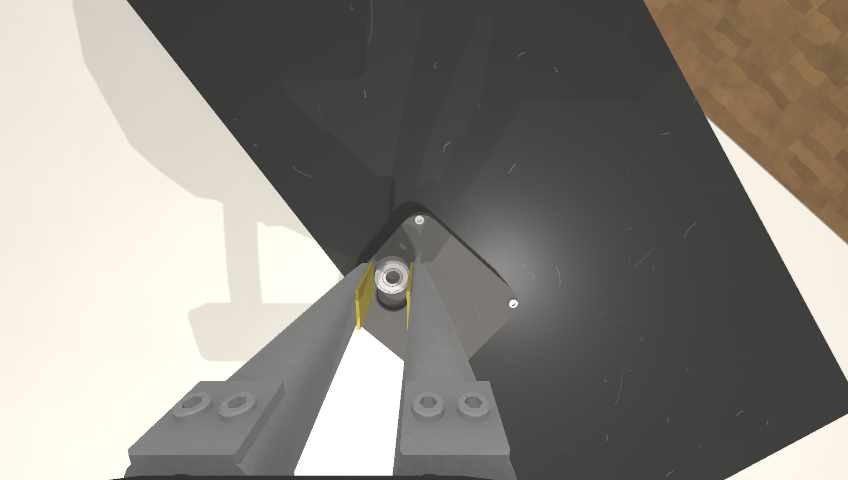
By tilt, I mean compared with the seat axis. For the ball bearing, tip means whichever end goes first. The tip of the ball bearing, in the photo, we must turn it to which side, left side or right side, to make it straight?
right
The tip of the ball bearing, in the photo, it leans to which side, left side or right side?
left
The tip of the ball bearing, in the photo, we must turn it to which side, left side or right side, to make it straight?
right
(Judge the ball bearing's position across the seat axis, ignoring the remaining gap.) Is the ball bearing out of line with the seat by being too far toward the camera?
Yes
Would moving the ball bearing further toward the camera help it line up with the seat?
No
